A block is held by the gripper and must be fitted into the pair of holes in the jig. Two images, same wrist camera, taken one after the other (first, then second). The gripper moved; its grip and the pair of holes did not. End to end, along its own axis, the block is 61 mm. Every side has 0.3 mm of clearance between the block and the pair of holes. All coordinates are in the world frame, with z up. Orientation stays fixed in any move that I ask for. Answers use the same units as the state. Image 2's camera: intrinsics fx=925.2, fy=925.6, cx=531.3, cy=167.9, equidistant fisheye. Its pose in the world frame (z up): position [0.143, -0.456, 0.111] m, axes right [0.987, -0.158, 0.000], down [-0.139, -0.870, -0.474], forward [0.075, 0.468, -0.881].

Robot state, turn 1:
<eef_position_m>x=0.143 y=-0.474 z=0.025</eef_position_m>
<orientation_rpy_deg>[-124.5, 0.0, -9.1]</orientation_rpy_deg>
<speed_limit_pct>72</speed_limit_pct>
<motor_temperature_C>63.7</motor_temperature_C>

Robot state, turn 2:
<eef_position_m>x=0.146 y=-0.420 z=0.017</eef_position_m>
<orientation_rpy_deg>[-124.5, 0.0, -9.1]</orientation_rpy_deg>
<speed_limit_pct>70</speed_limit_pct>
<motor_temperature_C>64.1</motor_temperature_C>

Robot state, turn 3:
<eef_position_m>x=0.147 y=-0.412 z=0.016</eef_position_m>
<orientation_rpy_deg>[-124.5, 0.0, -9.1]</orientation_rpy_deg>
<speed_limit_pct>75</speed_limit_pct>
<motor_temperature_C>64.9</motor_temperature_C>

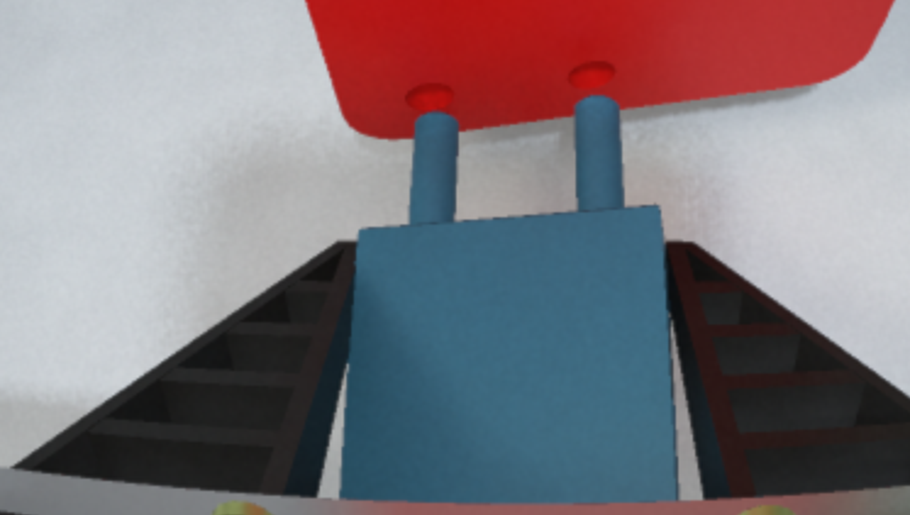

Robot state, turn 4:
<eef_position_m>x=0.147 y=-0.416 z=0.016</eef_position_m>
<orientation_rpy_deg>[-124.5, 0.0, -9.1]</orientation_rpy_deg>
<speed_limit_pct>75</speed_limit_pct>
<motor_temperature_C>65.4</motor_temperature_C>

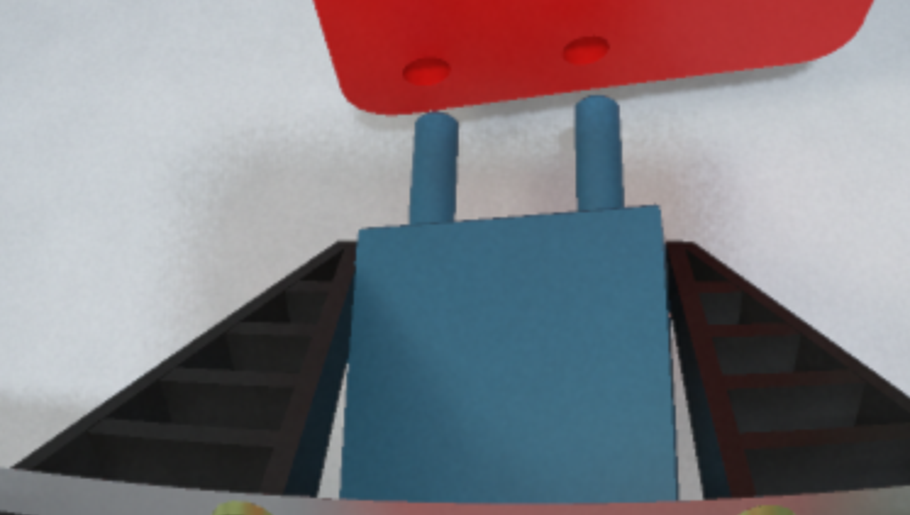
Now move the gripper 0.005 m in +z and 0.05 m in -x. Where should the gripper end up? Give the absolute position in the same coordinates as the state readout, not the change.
x=0.097 y=-0.416 z=0.021
